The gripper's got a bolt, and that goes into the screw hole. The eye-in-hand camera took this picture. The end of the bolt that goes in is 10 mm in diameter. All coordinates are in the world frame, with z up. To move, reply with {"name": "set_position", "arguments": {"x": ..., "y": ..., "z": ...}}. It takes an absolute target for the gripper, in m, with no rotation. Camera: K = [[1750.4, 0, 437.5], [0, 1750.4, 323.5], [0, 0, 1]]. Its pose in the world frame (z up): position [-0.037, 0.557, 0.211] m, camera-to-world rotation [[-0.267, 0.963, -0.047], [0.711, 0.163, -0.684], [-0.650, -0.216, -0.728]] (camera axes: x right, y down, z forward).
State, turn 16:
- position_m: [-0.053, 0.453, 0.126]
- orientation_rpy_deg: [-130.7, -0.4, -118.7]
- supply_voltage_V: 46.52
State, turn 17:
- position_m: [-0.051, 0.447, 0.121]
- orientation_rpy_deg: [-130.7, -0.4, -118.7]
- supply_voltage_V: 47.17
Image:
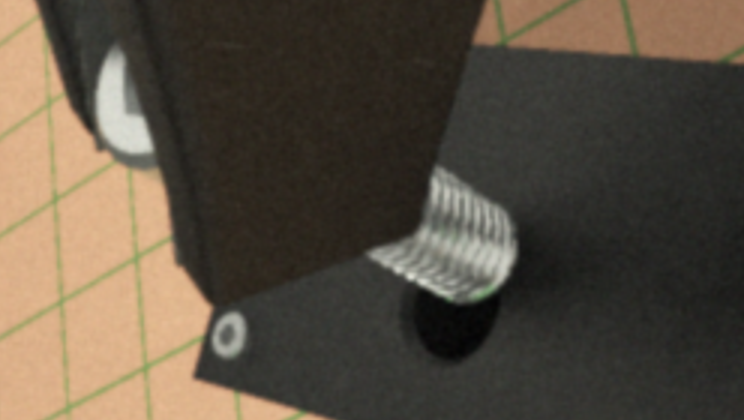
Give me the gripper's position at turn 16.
[-0.053, 0.453, 0.126]
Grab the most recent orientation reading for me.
[-130.7, -0.4, -118.7]
